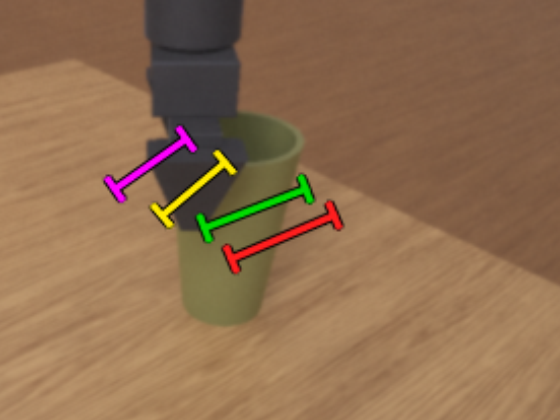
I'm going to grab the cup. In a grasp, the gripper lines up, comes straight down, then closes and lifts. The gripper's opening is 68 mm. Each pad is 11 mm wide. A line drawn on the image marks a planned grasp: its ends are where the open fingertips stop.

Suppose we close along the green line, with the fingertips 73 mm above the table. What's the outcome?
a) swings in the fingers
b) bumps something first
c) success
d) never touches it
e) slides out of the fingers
c
